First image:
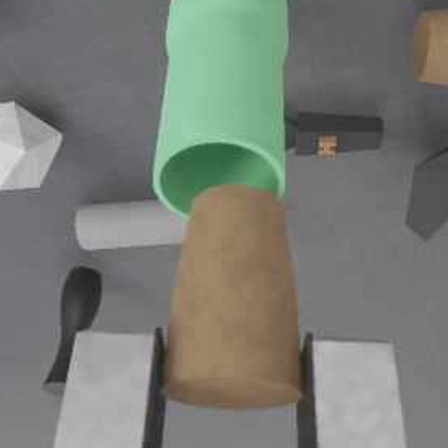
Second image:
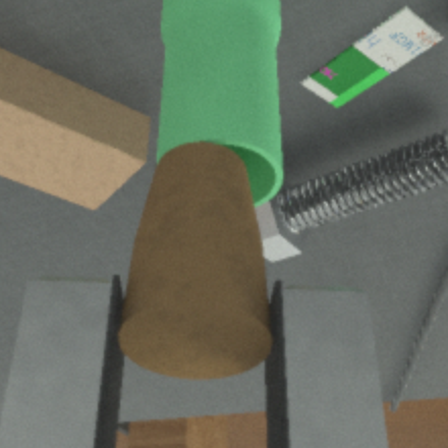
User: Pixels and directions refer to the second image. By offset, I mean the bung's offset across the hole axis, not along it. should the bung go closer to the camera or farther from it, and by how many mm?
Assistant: farther from the camera, 5 mm
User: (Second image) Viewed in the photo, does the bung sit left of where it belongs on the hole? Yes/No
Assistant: Yes
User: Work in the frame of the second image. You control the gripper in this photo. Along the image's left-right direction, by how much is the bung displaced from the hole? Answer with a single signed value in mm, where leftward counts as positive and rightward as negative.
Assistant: +4 mm
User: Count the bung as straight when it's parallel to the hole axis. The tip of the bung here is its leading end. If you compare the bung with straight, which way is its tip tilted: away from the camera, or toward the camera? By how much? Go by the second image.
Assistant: Away from the camera, 8 degrees
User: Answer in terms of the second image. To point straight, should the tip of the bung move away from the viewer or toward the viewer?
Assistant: toward
